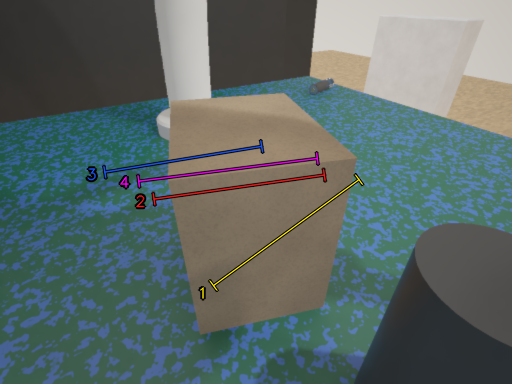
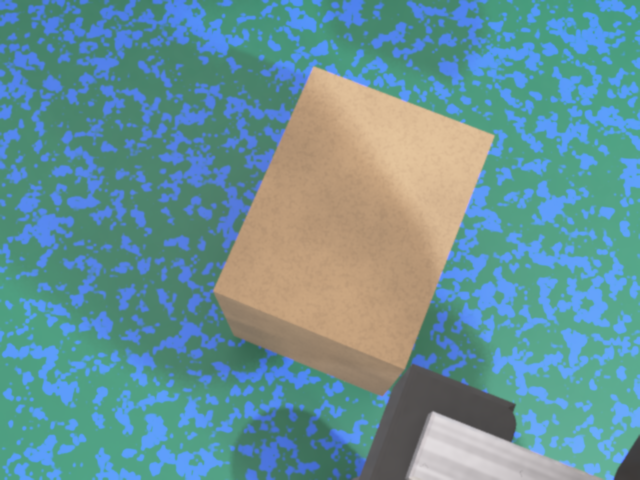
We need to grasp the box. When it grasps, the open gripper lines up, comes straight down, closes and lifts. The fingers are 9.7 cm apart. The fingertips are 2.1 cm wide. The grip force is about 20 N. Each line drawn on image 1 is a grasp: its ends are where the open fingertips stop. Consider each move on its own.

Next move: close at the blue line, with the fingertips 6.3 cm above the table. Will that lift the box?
No

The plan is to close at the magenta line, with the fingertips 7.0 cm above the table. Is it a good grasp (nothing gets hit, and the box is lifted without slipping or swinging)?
Yes.

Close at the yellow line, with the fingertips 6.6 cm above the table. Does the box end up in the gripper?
No
